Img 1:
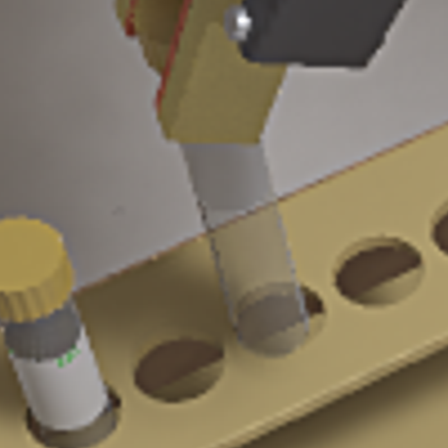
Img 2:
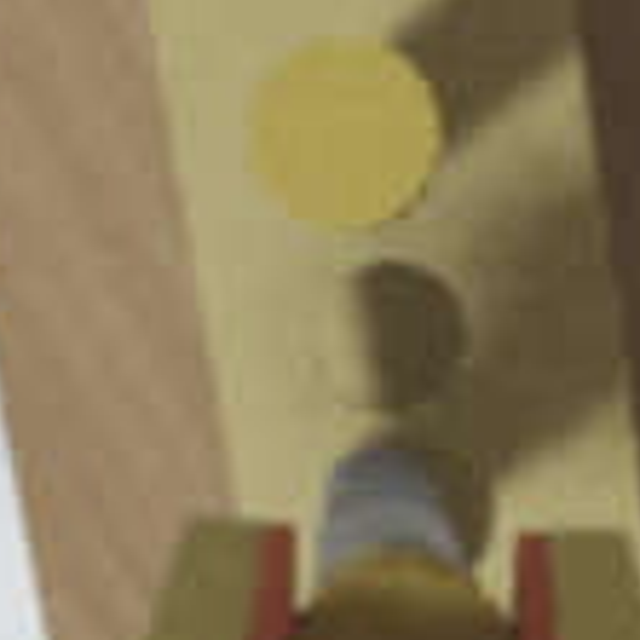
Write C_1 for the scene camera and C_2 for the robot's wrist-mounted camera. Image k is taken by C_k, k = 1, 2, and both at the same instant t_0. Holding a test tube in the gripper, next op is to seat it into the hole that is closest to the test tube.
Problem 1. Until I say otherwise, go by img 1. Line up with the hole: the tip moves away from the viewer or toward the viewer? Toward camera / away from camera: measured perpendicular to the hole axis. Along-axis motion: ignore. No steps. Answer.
Away
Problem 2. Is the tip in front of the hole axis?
Yes
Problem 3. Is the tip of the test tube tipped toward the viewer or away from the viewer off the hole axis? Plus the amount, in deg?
2.4° toward
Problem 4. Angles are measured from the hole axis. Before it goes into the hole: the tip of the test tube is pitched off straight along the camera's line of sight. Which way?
Toward the lens
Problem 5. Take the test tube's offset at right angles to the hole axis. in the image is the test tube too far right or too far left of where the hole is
too far left
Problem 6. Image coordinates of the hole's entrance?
(279, 317)
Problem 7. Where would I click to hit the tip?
(273, 333)
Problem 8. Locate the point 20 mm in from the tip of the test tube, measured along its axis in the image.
(249, 246)
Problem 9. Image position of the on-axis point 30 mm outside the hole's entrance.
(245, 191)
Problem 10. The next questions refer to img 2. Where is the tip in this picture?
(379, 502)
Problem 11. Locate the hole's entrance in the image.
(420, 519)
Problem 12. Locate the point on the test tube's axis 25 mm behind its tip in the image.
(385, 550)
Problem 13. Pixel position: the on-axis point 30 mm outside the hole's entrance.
(421, 581)
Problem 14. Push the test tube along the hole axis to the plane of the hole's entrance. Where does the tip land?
(379, 500)
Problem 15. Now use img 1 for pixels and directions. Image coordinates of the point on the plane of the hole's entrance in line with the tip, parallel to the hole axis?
(275, 339)
